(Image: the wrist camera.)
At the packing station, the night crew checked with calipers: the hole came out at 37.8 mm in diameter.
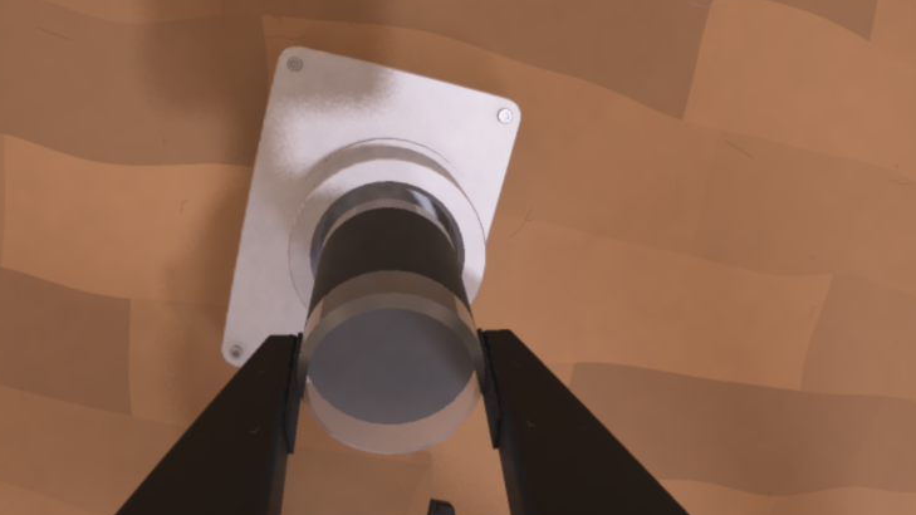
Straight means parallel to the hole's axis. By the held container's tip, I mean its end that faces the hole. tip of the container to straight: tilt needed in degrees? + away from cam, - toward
+5.7°

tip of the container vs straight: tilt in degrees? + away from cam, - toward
-5.7°
